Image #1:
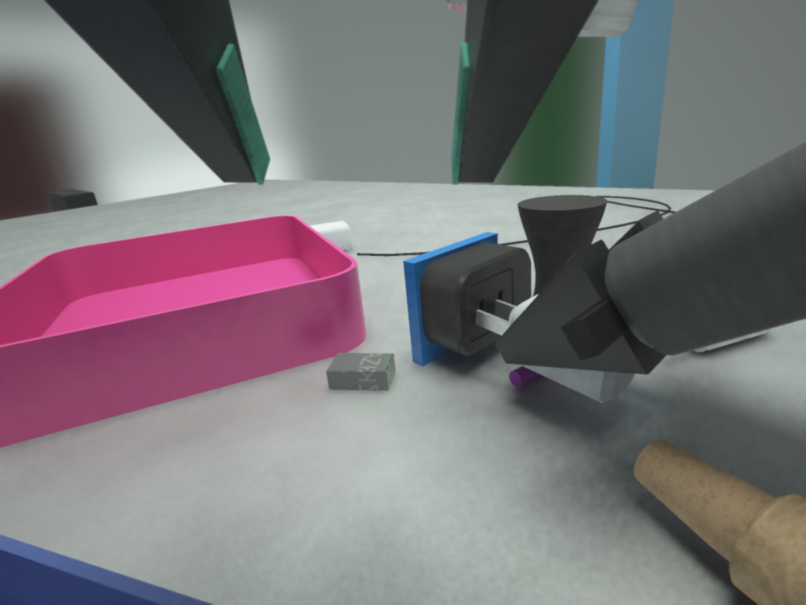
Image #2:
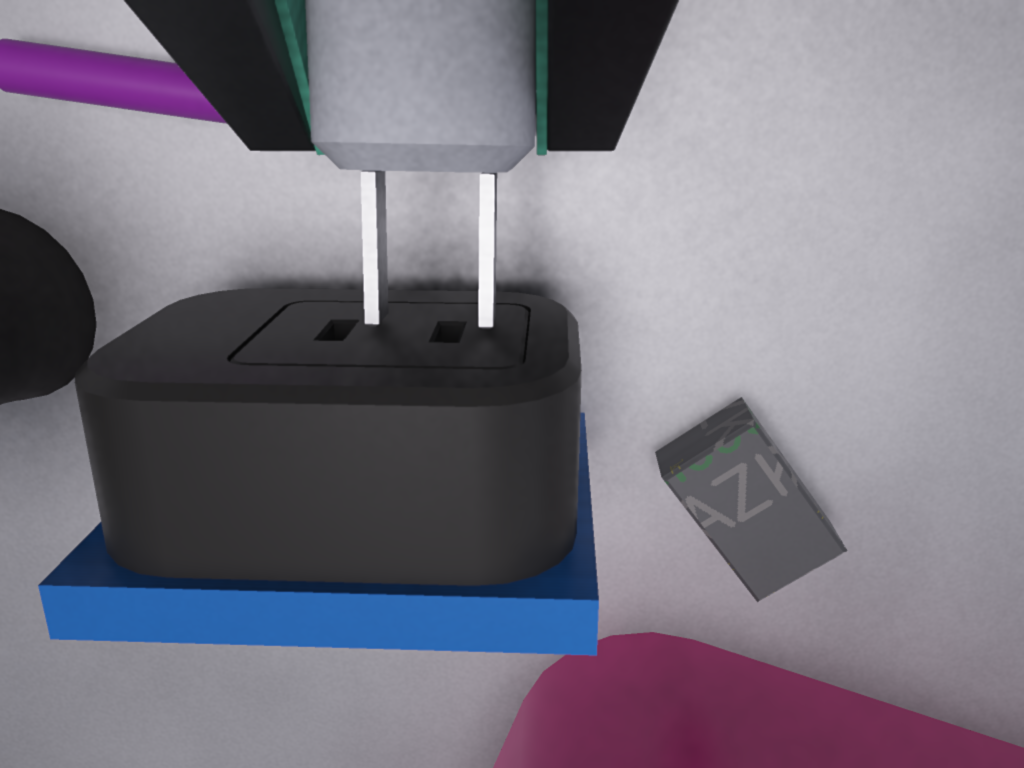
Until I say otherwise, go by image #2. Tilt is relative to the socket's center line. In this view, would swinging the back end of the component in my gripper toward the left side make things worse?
No
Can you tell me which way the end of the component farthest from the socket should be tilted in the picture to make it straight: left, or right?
Left
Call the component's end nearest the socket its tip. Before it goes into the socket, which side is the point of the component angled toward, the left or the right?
It's angled toward the left.
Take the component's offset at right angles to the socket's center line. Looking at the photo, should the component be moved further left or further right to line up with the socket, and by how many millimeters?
Further left, 4.5 mm
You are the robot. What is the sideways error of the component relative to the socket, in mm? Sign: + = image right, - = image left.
+4.5 mm
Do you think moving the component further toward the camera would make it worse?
No
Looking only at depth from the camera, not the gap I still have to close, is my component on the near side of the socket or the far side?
It's on the far side.
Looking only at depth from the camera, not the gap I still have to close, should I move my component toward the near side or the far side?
Toward the near side.
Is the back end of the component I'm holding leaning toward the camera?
No.
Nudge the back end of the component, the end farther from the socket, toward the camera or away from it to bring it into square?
Toward the camera
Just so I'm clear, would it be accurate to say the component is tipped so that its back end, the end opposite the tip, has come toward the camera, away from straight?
No
